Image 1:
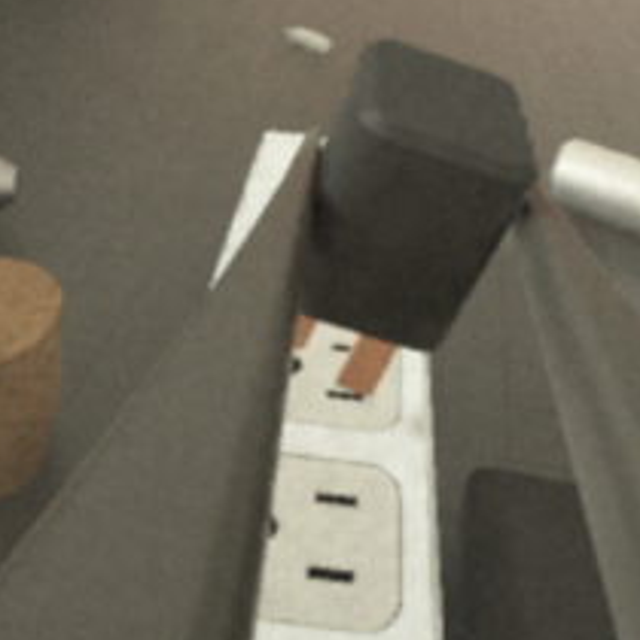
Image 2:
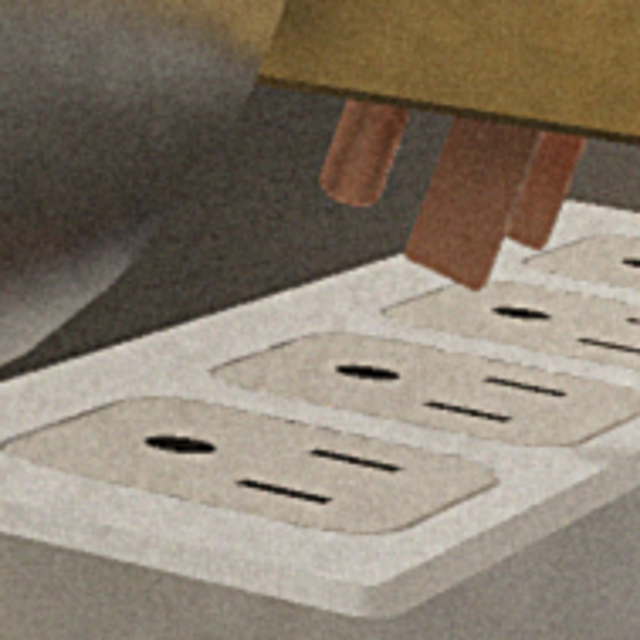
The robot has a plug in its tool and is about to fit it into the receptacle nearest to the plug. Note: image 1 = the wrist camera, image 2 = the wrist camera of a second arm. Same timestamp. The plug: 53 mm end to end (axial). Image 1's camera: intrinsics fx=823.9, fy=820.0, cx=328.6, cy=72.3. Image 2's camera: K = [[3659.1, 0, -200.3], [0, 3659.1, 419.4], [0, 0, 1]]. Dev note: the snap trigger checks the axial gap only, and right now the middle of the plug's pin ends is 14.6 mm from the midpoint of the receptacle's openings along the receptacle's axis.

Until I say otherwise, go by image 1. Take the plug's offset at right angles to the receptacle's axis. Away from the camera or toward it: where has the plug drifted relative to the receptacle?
Toward it
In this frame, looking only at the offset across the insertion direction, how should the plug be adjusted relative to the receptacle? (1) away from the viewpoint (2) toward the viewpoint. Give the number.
1
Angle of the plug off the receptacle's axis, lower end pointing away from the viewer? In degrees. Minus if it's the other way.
7
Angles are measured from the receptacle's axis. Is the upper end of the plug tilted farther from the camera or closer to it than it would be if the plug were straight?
closer
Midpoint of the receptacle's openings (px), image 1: (320, 368)
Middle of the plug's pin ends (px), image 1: (326, 350)
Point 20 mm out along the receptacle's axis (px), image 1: (328, 281)
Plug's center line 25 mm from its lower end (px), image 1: (378, 244)
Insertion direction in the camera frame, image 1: [-0.08, 0.93, 0.37]
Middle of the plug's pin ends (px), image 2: (414, 226)
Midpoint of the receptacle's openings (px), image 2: (436, 386)
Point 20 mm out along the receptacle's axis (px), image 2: (469, 139)
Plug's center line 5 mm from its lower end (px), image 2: (436, 168)
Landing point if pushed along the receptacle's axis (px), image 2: (390, 413)
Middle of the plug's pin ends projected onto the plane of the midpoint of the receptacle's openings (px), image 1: (319, 416)
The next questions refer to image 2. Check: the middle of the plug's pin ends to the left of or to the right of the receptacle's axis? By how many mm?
3.2 mm left
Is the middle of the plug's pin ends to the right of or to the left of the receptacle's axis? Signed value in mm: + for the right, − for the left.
-3.2
